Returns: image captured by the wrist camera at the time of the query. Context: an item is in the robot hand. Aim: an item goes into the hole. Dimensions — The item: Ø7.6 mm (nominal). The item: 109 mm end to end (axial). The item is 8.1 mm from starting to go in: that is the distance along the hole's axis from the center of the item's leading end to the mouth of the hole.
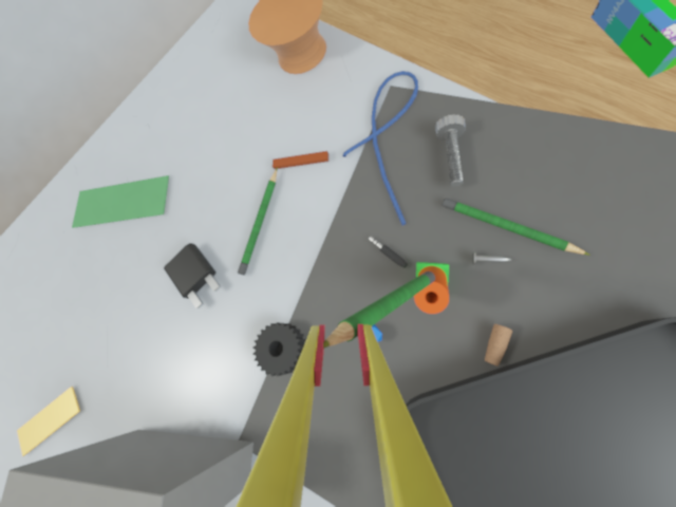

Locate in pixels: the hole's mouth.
(431, 297)
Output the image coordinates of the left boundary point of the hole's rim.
(424, 297)
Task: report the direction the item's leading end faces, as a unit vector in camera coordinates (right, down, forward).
[0.53, -0.12, 0.84]
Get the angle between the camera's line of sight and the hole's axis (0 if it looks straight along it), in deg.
19
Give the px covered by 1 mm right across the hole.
1.6
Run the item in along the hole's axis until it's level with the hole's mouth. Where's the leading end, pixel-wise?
(429, 273)
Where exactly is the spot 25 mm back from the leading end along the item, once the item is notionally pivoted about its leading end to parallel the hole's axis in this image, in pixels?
(428, 289)
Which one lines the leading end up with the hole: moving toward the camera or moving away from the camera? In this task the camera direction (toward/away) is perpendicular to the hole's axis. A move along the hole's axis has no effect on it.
away
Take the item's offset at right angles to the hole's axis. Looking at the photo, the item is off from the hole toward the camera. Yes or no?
Yes
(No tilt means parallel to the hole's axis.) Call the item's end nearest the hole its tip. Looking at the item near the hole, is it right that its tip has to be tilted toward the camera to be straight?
Yes
